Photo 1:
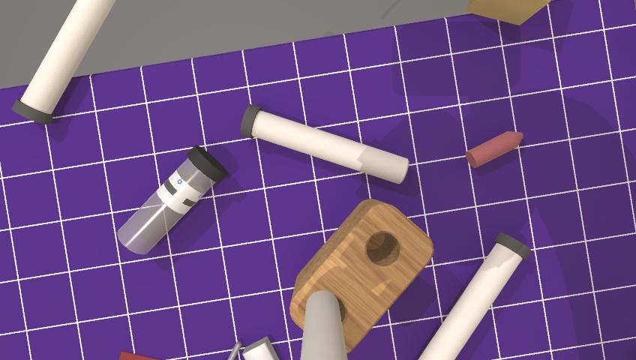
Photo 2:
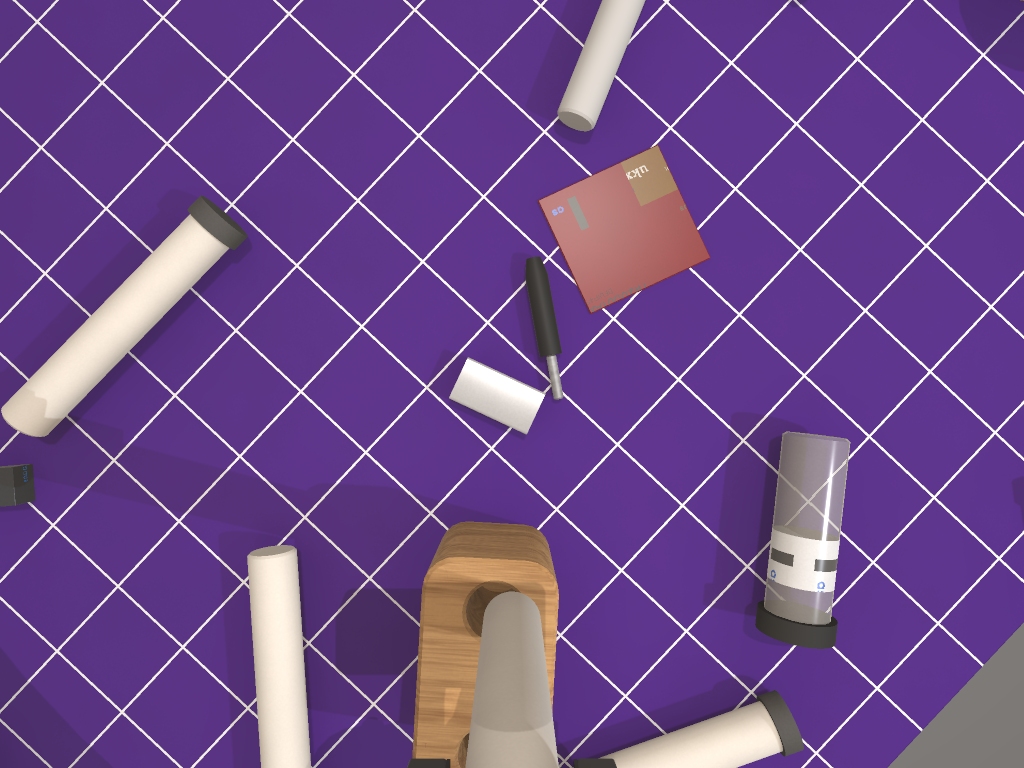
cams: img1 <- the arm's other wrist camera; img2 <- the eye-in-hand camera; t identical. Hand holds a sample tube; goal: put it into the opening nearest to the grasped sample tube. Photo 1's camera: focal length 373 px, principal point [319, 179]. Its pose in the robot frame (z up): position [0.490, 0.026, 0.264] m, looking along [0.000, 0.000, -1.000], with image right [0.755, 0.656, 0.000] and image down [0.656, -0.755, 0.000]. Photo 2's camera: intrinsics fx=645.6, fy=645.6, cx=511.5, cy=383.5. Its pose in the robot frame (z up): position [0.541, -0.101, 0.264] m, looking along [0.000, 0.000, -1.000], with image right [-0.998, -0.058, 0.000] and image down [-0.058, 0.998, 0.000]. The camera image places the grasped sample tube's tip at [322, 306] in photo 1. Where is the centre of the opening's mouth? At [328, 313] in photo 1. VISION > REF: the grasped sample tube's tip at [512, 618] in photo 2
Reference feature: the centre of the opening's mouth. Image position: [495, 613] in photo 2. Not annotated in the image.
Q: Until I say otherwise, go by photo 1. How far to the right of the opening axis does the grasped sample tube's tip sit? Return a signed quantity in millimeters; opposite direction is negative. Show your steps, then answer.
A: Tip at [322, 306], opening at [328, 313]
Gap along the axis ≈ 1.7 mm
Pushed straight in, it lands at [322, 305]
Its miss has a component of 6.0 px to the left
Scale that way ≈ 1.79 px/mm
Offset = 6.0 / 1.79 = 3.4 mm
Answer: -3.4
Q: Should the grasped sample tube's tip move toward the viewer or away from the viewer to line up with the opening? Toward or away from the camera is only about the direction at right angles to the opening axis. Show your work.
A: Photo 1: tip at [322, 306], opening at [328, 313]
Photo 2: tip at [512, 618], opening at [495, 613]
Let g be the gap along the axis, d the offset away from photo 1's camera, and s the offset to the right in photo 1
s ≈ -3.4 mm
In photo 1 it looks -3.7 mm out along the axis: 0.34 g + 0.94 d + 0.02 s = -3.7
In photo 2 it looks 1.4 mm out along the axis: 0.34 g - 0.67 d + 0.66 s = 1.4
Solving: g = 1.8 mm, d = -4.5 mm
Answer: Away
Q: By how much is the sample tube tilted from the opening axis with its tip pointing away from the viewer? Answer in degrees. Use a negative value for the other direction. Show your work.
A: If it were straight, the sample tube would be seen about 19° from end-on
It's seen about 19° from end-on
Its back end leans 19 - 19 = 0°
Answer: 0
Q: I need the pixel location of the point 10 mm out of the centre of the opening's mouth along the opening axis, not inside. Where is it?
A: [329, 319]
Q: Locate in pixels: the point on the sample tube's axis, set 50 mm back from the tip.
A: [323, 346]
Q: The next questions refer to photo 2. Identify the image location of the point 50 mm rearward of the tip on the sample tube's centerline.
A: [512, 693]
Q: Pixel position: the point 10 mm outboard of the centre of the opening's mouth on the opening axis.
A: [494, 624]
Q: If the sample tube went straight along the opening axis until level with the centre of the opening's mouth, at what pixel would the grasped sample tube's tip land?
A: [512, 617]
